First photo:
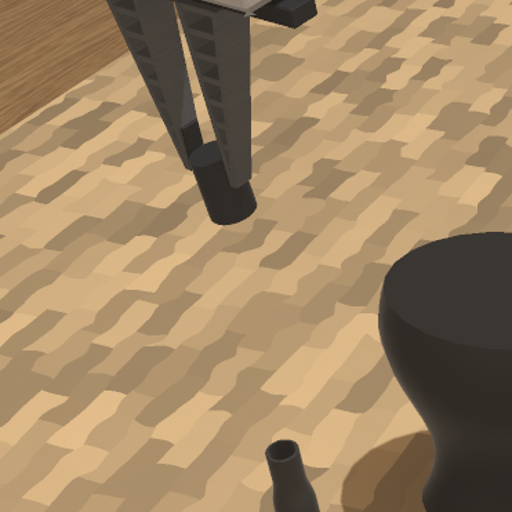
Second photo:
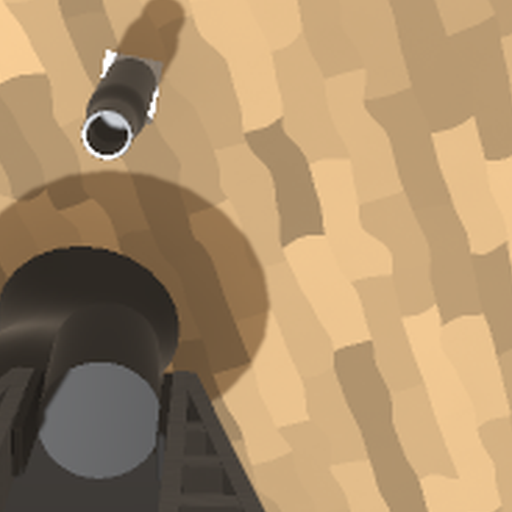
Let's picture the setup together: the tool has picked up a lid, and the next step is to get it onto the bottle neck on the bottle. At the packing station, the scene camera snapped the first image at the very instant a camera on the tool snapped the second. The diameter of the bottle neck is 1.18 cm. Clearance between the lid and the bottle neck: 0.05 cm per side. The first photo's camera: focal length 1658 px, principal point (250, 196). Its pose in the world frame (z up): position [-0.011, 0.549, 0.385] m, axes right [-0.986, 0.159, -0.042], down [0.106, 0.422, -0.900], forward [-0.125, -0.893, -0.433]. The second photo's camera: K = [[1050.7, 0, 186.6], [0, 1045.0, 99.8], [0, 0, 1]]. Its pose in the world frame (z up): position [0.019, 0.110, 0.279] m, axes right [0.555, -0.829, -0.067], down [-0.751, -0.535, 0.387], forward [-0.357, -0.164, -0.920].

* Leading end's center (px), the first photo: (233, 211)
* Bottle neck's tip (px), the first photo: (282, 450)
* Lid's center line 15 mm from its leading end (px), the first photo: (219, 172)
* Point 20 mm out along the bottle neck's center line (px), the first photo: (270, 405)
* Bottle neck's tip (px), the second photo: (107, 135)
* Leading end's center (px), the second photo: (106, 352)
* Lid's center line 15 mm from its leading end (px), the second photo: (102, 395)
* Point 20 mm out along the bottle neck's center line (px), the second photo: (96, 157)
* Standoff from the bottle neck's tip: 89 mm
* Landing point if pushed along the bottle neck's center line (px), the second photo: (147, 183)
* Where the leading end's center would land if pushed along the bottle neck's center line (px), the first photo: (286, 421)
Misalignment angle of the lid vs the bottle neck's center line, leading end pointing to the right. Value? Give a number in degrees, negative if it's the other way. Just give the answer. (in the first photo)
5
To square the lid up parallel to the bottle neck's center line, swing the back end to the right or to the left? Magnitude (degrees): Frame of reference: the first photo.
Right, 5°
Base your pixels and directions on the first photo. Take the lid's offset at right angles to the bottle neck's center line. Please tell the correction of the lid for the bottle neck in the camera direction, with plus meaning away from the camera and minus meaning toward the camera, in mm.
-14 mm
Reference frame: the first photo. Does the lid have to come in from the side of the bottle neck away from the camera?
Yes
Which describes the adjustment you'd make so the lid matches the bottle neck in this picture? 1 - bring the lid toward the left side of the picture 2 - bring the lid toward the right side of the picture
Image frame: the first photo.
1
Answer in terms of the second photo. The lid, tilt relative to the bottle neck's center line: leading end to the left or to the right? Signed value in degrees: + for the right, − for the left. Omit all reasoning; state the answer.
-3
